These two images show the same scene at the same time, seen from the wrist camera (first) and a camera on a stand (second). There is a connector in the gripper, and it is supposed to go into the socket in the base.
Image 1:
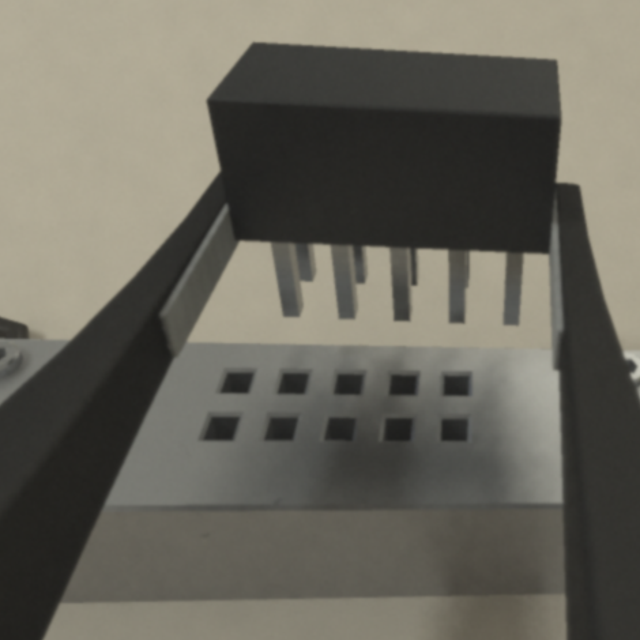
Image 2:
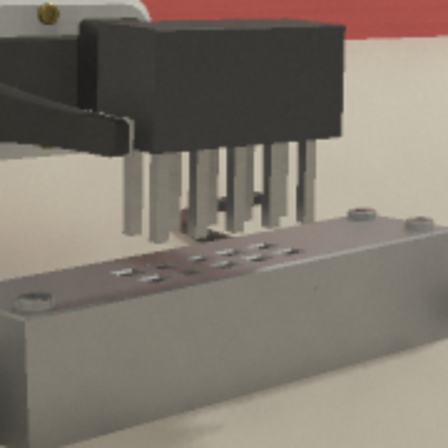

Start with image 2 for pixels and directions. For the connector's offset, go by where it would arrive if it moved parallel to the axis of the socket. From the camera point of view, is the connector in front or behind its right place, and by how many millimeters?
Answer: In front, 14.9 mm
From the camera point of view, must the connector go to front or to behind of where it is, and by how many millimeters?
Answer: To behind, 14.9 mm
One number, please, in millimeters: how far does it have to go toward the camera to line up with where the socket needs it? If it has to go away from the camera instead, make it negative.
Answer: -14.9 mm
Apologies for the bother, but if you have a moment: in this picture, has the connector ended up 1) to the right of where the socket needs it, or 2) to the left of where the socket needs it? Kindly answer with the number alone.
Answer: 1
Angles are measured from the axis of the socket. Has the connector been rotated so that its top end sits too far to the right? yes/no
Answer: yes
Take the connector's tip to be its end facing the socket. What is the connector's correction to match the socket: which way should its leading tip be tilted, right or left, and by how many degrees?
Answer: Right, 2 degrees
